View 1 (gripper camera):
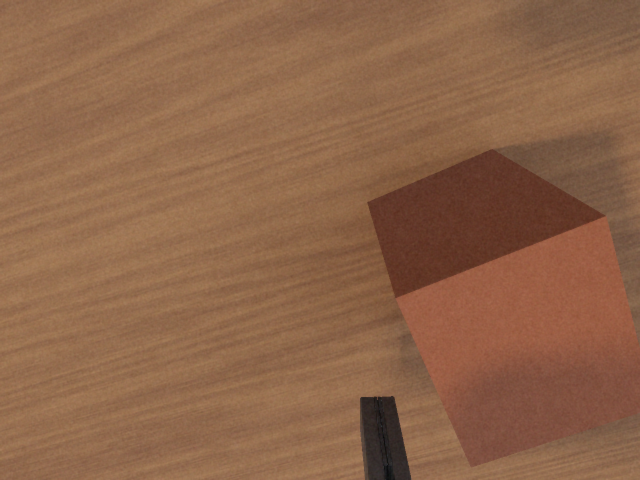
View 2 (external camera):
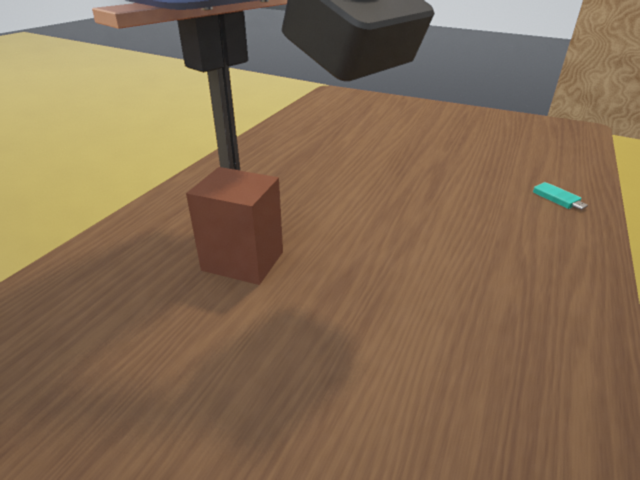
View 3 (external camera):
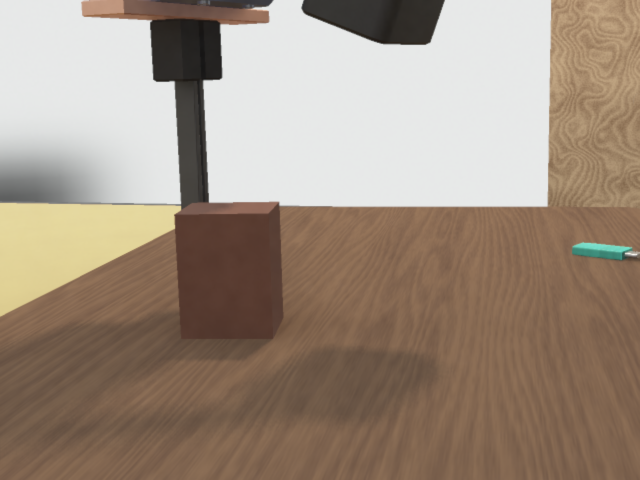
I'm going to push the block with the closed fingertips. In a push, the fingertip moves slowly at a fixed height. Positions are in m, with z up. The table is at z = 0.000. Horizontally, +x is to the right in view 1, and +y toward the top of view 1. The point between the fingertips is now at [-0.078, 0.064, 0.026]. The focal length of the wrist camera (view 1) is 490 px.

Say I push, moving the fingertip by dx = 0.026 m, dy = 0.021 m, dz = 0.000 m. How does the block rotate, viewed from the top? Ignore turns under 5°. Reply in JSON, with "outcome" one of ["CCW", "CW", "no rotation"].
{"outcome": "CCW"}

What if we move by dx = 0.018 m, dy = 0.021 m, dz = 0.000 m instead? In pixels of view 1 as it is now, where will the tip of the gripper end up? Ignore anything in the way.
[464, 334]

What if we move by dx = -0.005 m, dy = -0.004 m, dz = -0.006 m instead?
[352, 410]
